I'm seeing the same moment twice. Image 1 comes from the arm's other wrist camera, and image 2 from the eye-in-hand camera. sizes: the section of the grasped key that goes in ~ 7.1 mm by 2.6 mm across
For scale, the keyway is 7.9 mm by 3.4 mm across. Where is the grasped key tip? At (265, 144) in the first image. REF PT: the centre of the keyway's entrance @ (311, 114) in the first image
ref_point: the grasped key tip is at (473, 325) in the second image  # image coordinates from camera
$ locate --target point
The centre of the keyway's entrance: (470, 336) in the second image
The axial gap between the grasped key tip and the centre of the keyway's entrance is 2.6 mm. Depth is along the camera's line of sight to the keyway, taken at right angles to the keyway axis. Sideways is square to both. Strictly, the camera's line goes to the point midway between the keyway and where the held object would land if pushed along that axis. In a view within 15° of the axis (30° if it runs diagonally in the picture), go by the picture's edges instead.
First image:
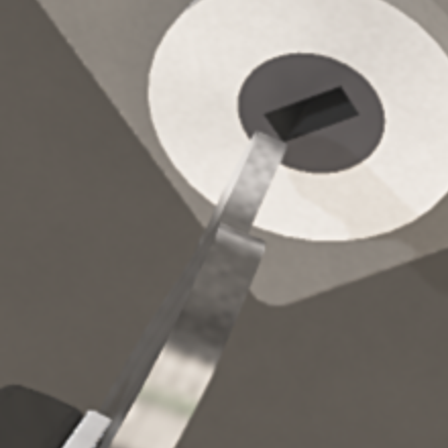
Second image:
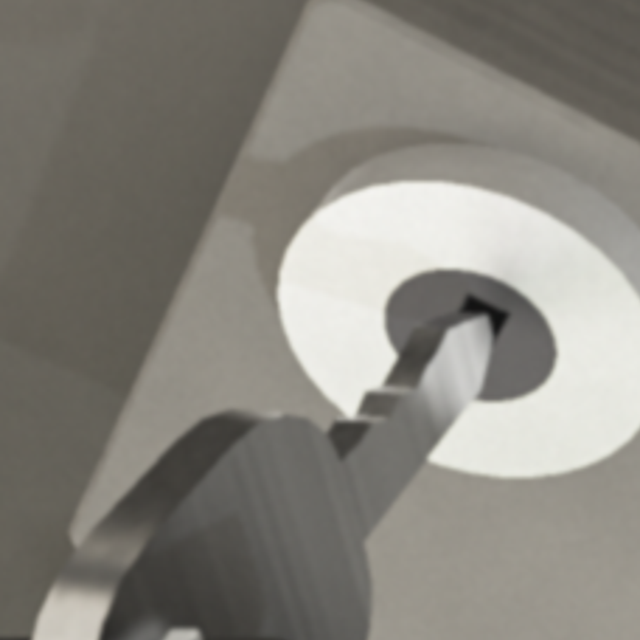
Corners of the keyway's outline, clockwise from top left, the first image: (263, 113), (340, 85), (360, 114), (283, 142)
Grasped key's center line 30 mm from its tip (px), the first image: (154, 385)
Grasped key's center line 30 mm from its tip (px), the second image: (231, 625)
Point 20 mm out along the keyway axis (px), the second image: (352, 532)
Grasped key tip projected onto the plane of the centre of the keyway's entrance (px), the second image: (486, 302)
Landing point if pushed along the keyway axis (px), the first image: (275, 129)

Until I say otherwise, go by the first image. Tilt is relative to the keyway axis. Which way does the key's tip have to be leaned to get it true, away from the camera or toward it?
Away

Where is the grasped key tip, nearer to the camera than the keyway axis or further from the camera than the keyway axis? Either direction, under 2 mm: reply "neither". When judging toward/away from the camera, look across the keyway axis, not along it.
Further

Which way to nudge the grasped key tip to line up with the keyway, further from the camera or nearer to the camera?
Nearer

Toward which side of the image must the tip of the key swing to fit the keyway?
Right

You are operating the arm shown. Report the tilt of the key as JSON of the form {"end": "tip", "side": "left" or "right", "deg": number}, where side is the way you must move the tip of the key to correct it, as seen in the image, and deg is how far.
{"end": "tip", "side": "right", "deg": 5}

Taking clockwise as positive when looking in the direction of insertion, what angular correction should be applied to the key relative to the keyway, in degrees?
33°

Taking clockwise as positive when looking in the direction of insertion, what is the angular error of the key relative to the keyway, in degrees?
-33°
